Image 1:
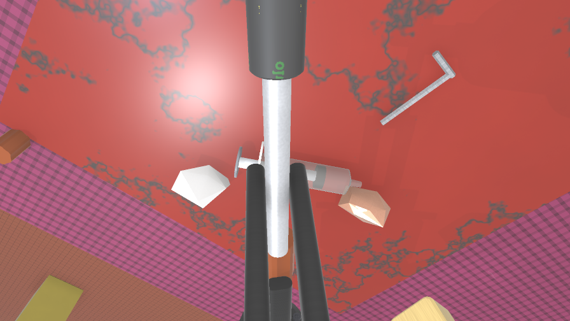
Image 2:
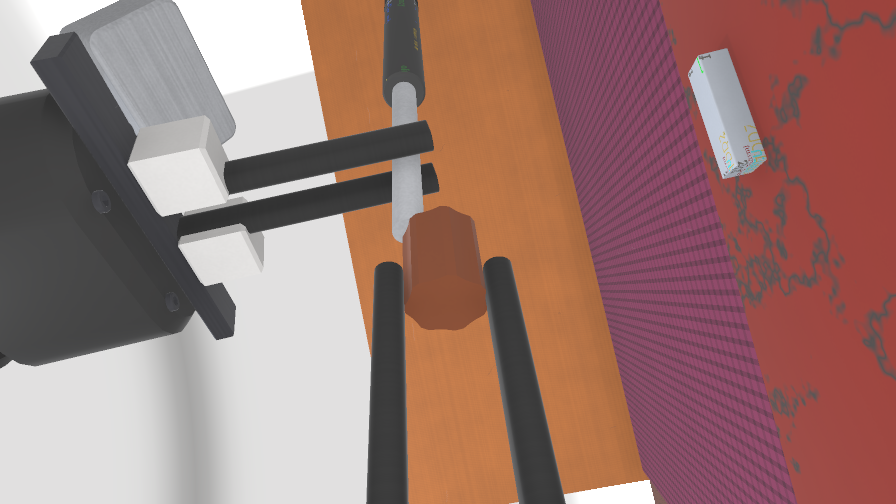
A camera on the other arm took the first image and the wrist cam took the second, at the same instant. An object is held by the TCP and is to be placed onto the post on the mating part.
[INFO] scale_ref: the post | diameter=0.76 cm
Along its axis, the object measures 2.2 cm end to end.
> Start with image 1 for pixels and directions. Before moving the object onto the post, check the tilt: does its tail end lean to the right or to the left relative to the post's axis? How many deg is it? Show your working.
Leading end at [273, 236]
20 mm back along its center line: [273, 269]
If it were straight, that would be at [273, 269]
The difference has a component of 0.0 px to the left
At about 2.39 px/mm, that's 0.0 / 2.39 = 0.0 mm
Its tail end leans asin(0.0 / 20) = 0° that way
Answer: 0 degrees

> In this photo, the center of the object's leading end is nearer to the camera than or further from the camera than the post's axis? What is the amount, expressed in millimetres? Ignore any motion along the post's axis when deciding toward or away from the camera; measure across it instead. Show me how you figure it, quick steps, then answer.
Image 1: leading end at [273, 236], post at [277, 249]
Image 2: leading end at [439, 234], post at [408, 231]
Let g be the gap along the axis, d the offset away from image 1's camera, and s the offset to the right in image 1
s ≈ -1.6 mm
In image 1 it looks -4.8 mm out along the axis: 0.65 g - 0.76 d - 0.01 s = -4.8
In image 2 it looks 7.2 mm across the axis (right is positive): 0.99 d - 0.16 s = 7.2
Solving: g = 0.8 mm, d = 7.0 mm
Answer: Further, 7.0 mm
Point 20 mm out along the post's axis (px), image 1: [277, 282]
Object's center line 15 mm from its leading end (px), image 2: [444, 281]
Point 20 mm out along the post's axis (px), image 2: [410, 296]
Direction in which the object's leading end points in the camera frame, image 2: [-0.07, -0.69, 0.72]
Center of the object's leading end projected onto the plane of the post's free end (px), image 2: [439, 232]
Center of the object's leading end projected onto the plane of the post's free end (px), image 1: [273, 234]

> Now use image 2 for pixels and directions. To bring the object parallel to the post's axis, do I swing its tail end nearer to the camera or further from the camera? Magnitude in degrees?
0 degrees
